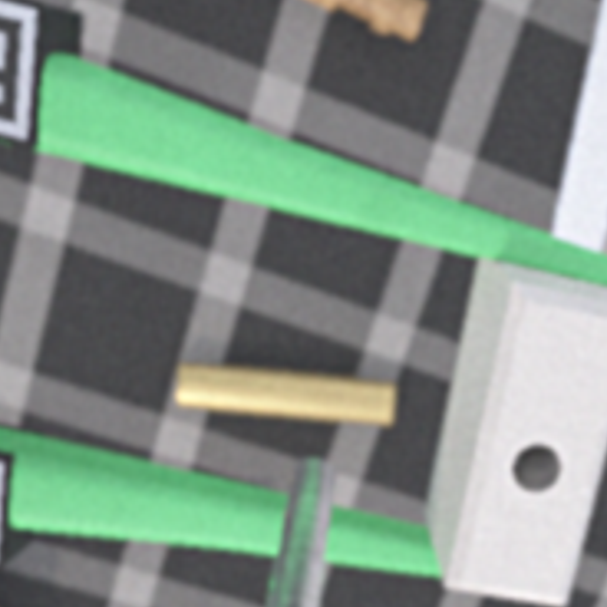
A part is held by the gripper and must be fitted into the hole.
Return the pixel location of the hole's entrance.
(536, 468)
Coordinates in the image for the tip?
(313, 477)
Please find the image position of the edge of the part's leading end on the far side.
(321, 496)
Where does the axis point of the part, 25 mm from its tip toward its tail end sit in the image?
(297, 576)
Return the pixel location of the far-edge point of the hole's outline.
(543, 491)
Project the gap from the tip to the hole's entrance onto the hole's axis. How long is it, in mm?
2.5 mm
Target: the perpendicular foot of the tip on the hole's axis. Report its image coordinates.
(540, 474)
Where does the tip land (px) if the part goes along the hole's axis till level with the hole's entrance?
(313, 471)
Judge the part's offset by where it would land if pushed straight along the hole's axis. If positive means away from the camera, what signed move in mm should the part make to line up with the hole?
+8.7 mm
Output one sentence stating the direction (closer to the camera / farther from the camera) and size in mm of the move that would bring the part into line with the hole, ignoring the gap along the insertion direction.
Move it 8.7 mm farther from the camera.
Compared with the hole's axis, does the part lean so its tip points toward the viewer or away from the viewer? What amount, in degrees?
Toward, 6.1°
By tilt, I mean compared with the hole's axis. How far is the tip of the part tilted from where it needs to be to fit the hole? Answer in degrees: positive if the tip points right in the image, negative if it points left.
+7.3°
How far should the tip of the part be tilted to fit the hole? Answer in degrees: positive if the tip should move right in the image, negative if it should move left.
-7.3°
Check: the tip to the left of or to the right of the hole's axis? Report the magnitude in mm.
Left, 27.1 mm
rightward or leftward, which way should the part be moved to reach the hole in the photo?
rightward
